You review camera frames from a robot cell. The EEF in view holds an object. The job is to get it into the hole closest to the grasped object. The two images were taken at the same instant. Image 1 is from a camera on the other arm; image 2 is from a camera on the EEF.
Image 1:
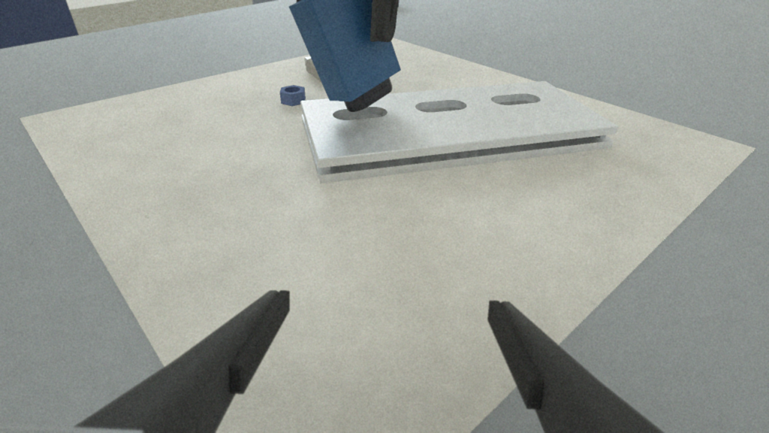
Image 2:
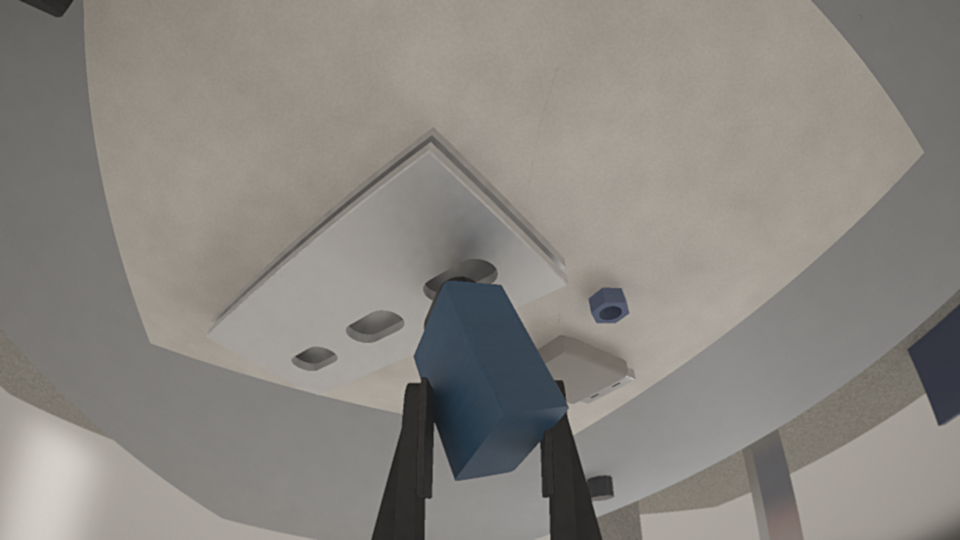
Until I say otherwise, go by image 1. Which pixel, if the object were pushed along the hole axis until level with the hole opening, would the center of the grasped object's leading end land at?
(370,110)
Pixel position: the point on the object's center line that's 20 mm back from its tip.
(354,58)
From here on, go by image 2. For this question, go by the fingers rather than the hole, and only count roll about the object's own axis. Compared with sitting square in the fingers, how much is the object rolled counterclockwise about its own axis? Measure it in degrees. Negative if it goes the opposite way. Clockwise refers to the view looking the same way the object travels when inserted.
-26
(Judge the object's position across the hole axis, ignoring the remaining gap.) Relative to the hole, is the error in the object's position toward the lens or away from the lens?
Away from the lens
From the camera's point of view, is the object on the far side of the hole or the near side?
The far side
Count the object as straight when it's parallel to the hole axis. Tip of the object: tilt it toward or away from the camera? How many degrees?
Toward, 8°
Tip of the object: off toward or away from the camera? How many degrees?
Away, 8°
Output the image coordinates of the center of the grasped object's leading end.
(449,306)
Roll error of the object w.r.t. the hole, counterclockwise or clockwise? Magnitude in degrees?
27° counterclockwise
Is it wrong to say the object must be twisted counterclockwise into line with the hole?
Yes
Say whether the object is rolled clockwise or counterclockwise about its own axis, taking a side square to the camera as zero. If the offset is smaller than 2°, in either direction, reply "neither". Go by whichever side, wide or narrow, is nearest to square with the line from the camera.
clockwise
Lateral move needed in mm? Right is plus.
2.7 mm
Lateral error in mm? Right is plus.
-2.7 mm
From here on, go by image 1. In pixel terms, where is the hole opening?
(360,113)
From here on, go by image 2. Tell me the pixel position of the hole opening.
(459,282)
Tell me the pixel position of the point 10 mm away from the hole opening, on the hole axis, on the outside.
(458,309)
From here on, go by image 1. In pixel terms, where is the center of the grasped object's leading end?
(370,99)
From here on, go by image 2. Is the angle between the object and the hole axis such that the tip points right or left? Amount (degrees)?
19° left
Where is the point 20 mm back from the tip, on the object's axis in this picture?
(470,356)
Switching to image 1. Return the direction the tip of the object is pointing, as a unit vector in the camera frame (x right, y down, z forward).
[0.34, 0.79, 0.50]
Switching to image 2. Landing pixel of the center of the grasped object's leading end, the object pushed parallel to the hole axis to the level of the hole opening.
(449,292)
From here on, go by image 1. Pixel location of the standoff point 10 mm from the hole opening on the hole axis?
(359,92)
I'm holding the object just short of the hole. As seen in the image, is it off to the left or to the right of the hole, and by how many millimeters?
To the right, 5.0 mm
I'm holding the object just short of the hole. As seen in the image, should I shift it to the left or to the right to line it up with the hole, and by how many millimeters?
To the left, 5.0 mm
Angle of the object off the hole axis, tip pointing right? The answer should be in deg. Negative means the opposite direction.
21
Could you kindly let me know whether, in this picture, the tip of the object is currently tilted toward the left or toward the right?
The tip is tilted toward the right.
